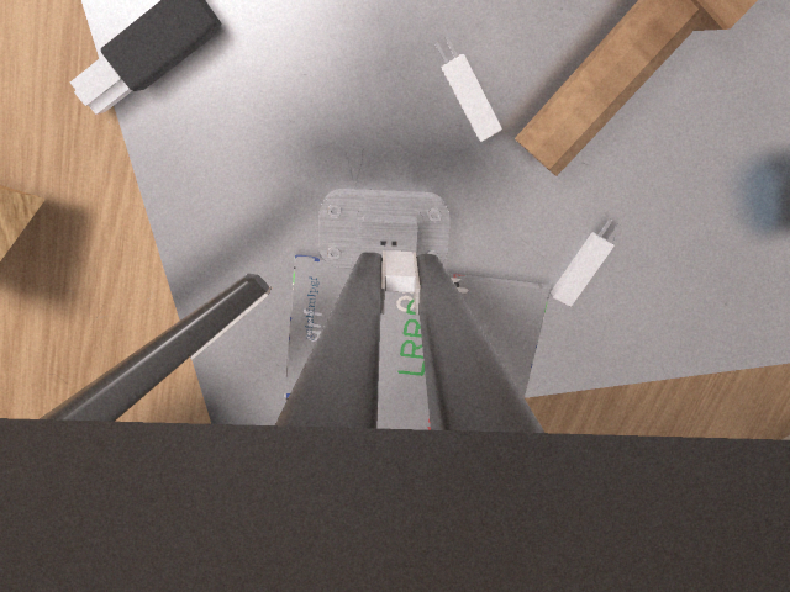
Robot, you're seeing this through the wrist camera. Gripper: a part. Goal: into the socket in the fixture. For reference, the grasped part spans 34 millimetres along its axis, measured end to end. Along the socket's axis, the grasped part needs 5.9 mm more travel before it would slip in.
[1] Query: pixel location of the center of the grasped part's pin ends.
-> x=398, y=252
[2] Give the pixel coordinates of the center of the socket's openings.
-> x=388, y=243
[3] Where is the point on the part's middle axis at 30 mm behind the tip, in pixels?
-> x=399, y=279
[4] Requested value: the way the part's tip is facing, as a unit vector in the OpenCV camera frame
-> [-0.01, -0.32, 0.95]
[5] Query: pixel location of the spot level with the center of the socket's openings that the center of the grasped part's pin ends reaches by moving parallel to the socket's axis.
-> x=397, y=246
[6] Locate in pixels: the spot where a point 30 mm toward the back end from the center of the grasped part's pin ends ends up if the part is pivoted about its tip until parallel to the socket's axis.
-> x=399, y=286
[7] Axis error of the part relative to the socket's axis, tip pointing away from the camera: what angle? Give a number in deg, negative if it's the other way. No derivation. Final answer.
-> 4
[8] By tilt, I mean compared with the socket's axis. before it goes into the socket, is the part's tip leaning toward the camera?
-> no
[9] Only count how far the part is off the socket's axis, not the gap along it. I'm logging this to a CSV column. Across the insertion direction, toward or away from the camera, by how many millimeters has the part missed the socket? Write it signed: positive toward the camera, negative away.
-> -1.1
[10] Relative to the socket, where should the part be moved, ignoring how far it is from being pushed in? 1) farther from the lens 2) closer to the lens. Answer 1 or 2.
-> 2
